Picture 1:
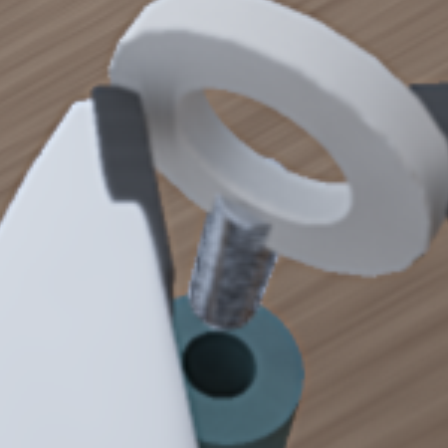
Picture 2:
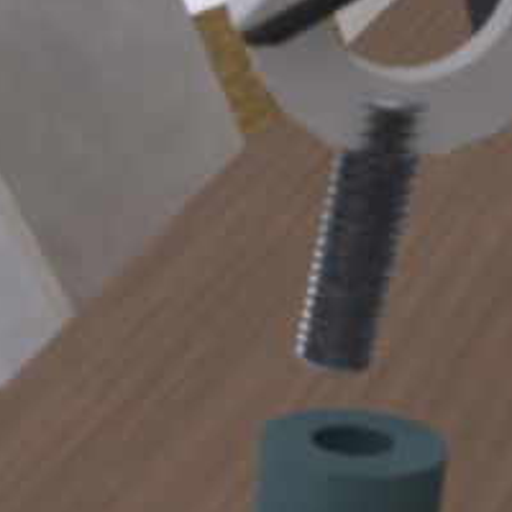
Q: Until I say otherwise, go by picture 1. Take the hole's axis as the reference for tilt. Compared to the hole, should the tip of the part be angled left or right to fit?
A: Right.

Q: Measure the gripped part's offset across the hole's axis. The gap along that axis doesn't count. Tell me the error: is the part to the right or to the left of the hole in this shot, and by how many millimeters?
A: To the left, 1.2 millimeters

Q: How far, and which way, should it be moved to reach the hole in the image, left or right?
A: 1.2 mm right

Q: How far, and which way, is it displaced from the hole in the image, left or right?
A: 1.2 mm left

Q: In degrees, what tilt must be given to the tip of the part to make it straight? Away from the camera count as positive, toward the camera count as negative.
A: -10°

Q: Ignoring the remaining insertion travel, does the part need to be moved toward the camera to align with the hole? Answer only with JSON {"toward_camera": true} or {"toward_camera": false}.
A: {"toward_camera": true}

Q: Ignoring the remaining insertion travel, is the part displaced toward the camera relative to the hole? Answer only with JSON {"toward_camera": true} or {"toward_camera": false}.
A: {"toward_camera": false}
